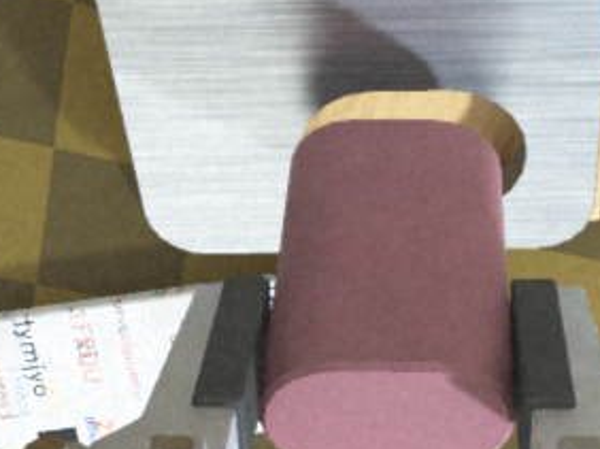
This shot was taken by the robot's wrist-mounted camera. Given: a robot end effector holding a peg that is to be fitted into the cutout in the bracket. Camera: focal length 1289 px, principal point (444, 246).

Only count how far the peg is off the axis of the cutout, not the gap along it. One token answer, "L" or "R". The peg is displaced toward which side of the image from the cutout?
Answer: L
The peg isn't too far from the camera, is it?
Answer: No, it isn't.
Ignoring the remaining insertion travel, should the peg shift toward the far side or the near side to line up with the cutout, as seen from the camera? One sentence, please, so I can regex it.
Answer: It should shift toward the far side.
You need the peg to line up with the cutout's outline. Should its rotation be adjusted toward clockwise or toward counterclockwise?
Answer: It should be adjusted toward counterclockwise.
